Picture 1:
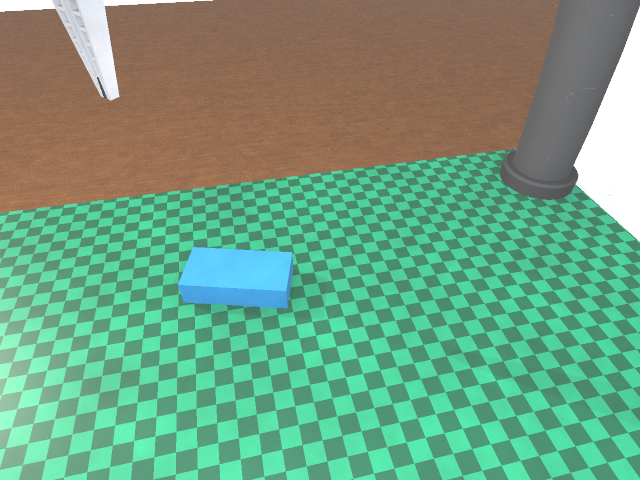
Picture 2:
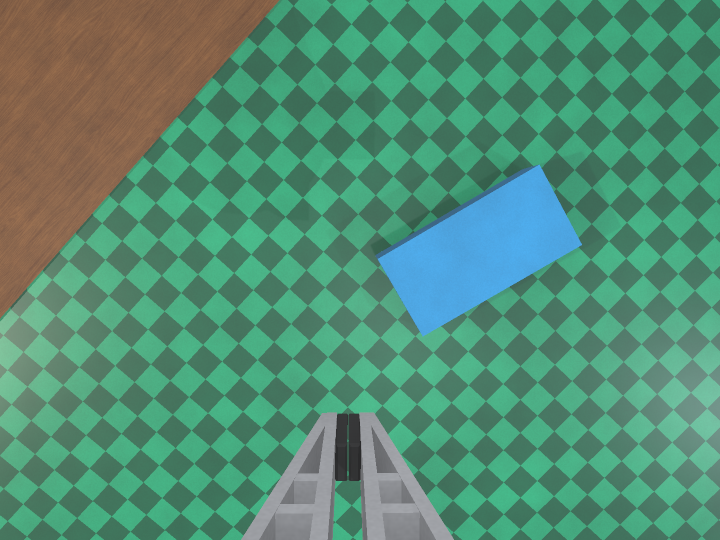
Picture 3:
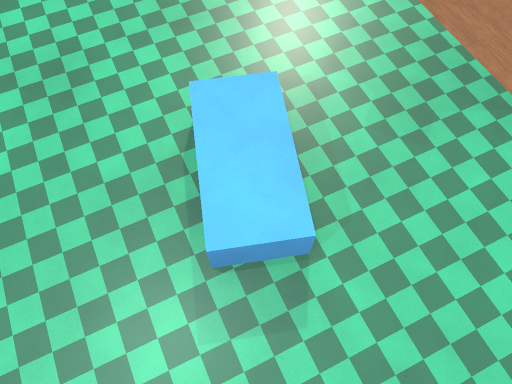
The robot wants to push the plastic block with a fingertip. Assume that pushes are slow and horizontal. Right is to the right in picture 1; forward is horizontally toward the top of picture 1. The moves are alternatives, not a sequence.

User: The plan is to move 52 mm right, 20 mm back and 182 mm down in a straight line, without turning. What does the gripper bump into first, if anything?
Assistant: The plastic block

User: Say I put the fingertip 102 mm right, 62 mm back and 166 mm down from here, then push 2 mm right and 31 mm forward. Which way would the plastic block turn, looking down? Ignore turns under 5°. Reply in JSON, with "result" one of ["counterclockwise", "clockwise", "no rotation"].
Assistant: {"result": "counterclockwise"}

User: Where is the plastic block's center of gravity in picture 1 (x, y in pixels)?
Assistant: [239, 276]

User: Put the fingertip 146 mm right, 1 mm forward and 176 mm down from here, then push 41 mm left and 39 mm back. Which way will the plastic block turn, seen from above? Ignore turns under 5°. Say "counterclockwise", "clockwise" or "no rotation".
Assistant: clockwise

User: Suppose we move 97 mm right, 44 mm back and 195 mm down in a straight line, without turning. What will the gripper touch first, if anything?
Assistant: The plastic block

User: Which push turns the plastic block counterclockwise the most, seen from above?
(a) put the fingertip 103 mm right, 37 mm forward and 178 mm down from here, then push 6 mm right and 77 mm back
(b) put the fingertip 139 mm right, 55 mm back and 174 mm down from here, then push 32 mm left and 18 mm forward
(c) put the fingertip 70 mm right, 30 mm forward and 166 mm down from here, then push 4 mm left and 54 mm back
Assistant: (c)
